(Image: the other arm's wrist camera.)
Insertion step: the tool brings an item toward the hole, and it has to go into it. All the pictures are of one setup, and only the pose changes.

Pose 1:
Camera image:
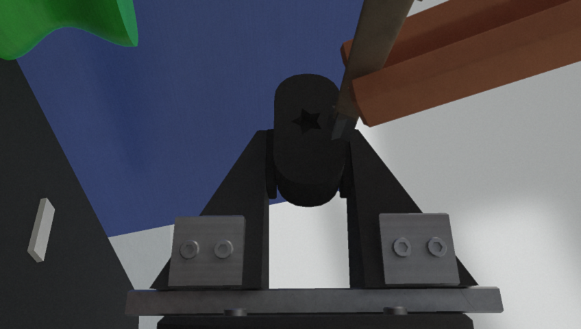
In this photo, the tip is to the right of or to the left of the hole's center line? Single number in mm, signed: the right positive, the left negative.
+9

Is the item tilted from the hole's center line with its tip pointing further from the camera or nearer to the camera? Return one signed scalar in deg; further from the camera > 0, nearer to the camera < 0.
-4

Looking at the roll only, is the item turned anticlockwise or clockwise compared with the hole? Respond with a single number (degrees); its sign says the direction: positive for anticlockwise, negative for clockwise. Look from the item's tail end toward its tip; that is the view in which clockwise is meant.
-23

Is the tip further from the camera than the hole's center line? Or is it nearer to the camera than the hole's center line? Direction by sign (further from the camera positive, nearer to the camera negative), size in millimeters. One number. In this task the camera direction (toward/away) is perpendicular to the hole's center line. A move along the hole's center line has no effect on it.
-5

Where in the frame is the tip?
(340, 131)

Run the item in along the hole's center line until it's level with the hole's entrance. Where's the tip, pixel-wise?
(338, 141)

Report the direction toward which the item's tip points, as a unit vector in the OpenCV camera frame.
[-0.10, 0.51, 0.86]

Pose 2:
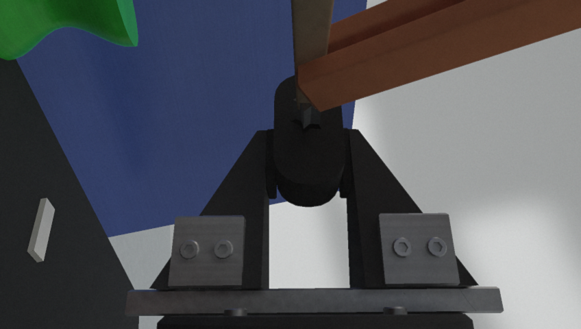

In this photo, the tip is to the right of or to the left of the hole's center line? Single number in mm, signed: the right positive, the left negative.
0

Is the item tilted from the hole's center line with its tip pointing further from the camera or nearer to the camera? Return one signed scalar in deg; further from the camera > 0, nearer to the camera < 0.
0

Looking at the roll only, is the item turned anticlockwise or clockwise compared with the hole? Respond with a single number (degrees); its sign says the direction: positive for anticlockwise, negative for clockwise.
0

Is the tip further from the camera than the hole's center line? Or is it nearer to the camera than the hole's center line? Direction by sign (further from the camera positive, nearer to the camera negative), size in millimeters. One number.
0

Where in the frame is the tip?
(307, 117)

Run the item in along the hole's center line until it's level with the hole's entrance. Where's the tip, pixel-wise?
(307, 121)

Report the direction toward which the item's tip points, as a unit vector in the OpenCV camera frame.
[0.02, 0.46, 0.89]

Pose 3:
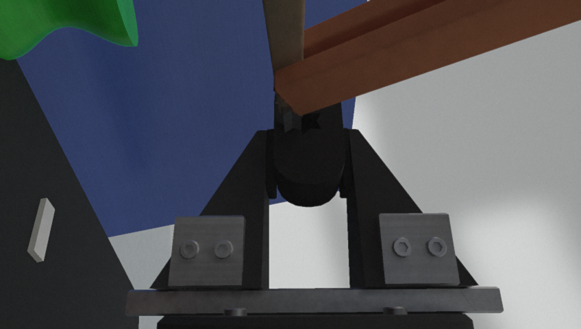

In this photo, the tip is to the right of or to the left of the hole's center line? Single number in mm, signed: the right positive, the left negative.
-5

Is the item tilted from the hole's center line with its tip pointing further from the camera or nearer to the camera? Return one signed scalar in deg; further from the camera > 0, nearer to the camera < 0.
-2

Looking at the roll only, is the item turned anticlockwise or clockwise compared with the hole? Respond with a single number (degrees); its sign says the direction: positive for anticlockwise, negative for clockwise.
-7

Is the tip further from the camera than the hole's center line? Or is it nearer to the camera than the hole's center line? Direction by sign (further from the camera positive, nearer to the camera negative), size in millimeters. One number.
-1

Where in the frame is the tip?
(290, 122)

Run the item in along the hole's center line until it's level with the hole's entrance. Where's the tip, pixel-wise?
(290, 122)

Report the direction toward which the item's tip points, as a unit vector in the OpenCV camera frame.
[0.04, 0.49, 0.87]

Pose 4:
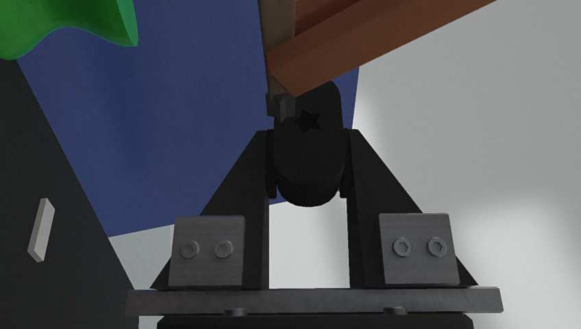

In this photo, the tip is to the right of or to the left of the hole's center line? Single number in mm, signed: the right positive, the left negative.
-7

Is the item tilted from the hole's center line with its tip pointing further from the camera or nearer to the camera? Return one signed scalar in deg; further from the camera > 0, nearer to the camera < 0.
-8

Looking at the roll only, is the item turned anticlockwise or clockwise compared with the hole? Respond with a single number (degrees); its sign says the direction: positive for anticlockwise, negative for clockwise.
+17

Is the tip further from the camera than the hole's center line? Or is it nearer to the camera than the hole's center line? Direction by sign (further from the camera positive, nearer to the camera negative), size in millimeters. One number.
0

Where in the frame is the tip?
(281, 112)

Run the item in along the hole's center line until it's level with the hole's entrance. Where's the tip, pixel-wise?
(282, 122)

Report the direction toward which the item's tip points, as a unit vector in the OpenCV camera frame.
[0.01, 0.58, 0.81]
